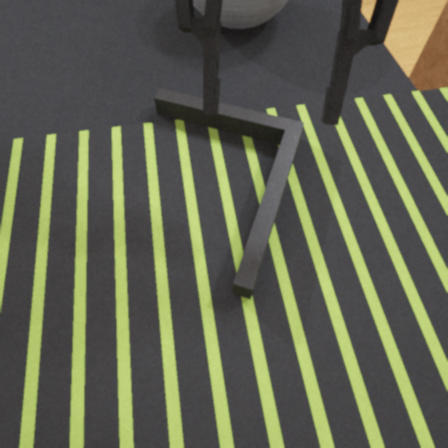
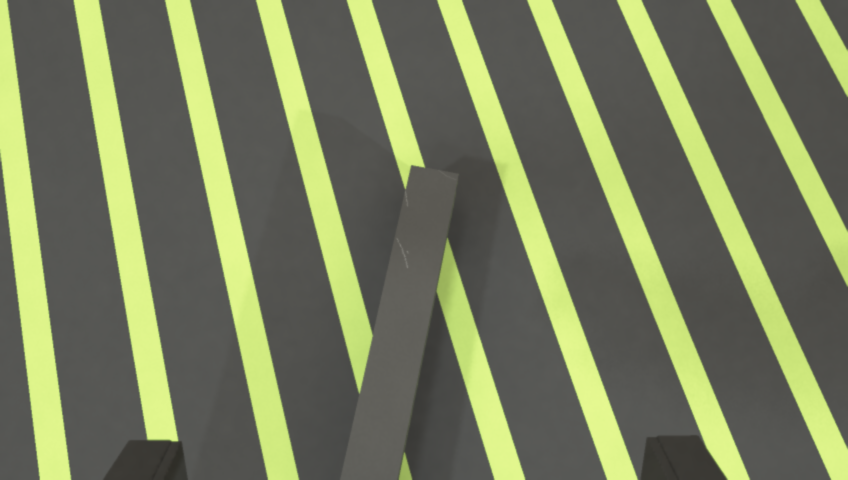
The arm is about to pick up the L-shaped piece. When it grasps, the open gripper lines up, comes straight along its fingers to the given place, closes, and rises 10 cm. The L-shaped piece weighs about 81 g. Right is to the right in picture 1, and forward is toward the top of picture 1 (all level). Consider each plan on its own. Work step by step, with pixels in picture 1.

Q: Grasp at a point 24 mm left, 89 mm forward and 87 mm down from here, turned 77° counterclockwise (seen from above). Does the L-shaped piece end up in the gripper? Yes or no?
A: Open fingertips: (216, 143) and (240, 94)
Their height above the table: 12 mm
Way in: clear.
The fingers overlap it by 19 mm from their tips.
Width at the pads: 14 mm
Once gripped, the pads press on it head-on.
Weight: about 81 g
Center of mass: (247, 161)
The pads can hold that.
Answer: Yes

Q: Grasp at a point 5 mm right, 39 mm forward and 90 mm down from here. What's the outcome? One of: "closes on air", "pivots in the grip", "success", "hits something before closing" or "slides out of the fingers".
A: Open fingertips: (224, 157) and (300, 164)
Their height above the table: 9 mm
Way in: clear.
The fingers overlap it by 22 mm from their tips.
Width at the pads: 15 mm
Once gripped, the pads press on it head-on.
Weight: about 81 g
Center of mass: (247, 161)
The pads can hold that.
Answer: success

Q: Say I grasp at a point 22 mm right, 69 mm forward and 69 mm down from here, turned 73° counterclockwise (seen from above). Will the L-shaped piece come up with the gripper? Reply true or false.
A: Open fingertips: (268, 146) and (293, 94)
Their height above the table: 30 mm
Way in: clear.
Between the pads: nothing. They close 5 mm short of it.
Answer: false

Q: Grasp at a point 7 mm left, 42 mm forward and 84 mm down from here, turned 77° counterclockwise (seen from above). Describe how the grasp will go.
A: Open fingertips: (236, 184) and (259, 127)
Their height above the table: 14 mm
Way in: a finger hits the L-shaped piece at (244, 117).
Answer: A finger hits the L-shaped piece on the way in.

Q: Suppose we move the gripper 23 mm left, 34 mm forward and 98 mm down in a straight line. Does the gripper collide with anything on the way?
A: Path of the gripper's tip: (269, 118) to (230, 171)
Height above the table: 99 mm to 1 mm
After 79 mm, a finger hits the L-shaped piece at (280, 163).
Answer: Yes

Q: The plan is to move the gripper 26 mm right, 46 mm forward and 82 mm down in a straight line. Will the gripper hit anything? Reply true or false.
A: Path of the gripper's tip: (269, 118) to (285, 148)
Height above the table: 99 mm to 17 mm
Nothing is in the way.
Answer: false
